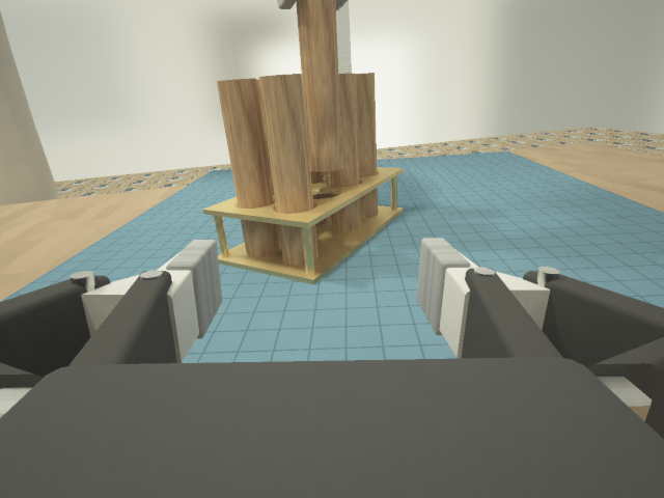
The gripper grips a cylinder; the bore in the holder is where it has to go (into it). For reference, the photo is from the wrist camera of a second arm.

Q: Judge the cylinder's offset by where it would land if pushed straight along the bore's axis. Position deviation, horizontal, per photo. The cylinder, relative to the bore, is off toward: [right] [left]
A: Right
